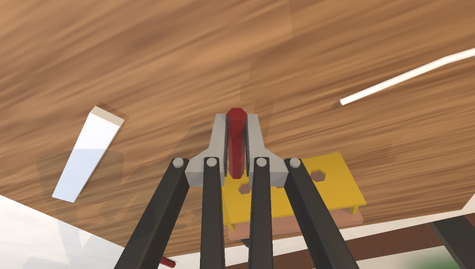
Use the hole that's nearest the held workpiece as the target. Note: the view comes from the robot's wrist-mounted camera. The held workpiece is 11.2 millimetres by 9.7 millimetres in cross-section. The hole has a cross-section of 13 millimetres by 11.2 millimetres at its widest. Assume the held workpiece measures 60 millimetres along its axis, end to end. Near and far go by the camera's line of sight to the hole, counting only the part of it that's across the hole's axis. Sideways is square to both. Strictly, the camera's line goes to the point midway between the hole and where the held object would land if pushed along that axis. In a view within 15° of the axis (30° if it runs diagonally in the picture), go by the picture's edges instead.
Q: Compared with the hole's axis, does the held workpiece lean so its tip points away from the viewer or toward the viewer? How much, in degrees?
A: away, 8°

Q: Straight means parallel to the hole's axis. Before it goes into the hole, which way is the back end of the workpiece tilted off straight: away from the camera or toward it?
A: The back end is tilted 8° toward the camera.

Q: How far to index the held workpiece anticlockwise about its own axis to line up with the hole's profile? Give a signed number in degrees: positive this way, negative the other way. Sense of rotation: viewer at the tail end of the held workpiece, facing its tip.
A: 2

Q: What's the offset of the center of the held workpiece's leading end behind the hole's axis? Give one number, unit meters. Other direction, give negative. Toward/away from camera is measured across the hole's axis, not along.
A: -0.0009

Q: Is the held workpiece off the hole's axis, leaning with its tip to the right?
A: no
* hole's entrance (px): (244, 187)
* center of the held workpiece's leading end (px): (236, 173)
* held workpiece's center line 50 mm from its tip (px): (236, 126)
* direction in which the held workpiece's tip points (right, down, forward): [0.00, 0.69, 0.72]
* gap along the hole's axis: 0.0235 m
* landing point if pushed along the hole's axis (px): (244, 189)
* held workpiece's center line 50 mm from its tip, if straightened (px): (214, 126)
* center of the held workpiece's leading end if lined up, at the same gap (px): (237, 171)
